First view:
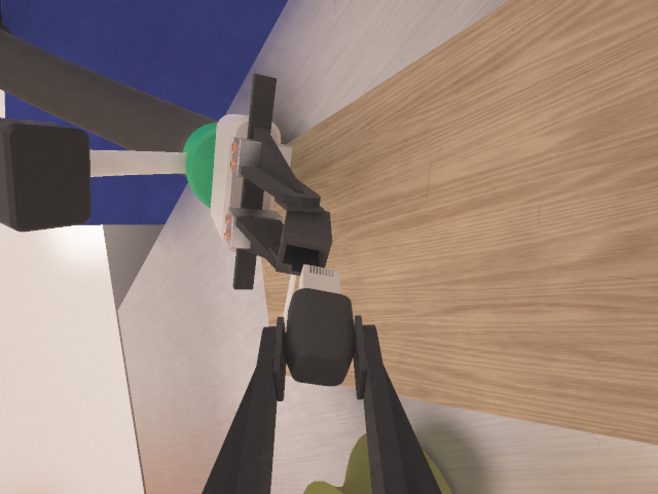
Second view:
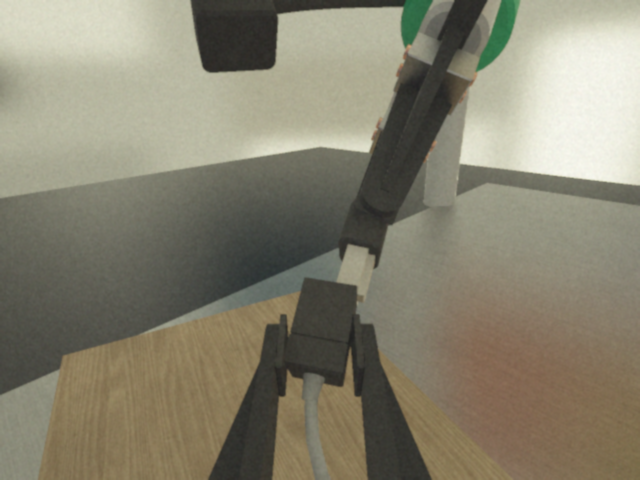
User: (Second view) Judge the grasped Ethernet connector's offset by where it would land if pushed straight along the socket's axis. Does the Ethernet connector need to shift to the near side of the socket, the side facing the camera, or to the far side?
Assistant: near
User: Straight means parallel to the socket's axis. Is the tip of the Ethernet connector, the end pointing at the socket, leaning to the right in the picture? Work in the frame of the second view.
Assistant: No
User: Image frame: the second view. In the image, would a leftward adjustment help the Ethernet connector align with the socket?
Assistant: Yes
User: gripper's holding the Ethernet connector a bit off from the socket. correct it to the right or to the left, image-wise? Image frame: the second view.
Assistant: to the left
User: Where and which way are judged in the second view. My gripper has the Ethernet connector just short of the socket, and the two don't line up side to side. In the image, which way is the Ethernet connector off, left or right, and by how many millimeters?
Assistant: Right, 4.5 mm
